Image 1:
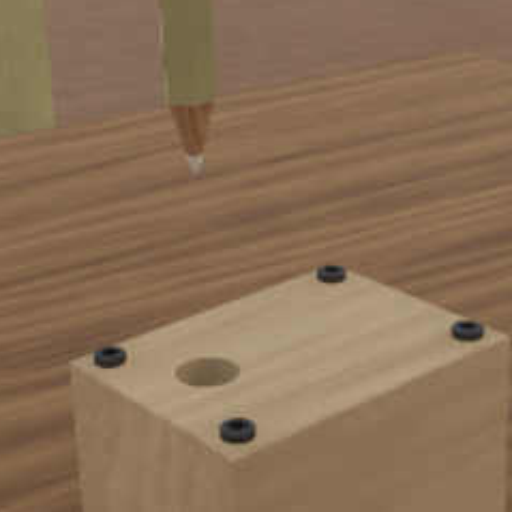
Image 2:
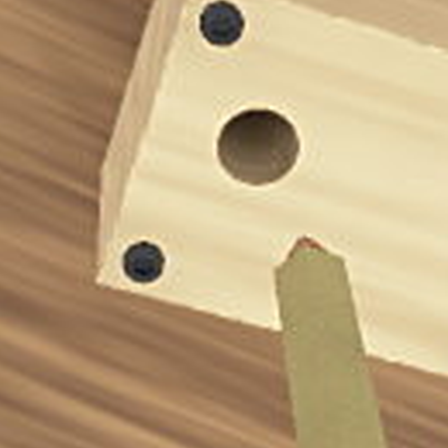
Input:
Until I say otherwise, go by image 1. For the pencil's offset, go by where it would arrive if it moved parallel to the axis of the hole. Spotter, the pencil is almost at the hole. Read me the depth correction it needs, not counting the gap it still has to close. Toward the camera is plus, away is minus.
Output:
+4 mm
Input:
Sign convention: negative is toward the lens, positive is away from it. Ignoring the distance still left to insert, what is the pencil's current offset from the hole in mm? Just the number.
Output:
4
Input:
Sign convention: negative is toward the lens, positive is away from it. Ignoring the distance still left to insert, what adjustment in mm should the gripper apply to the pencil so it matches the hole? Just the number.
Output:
-4
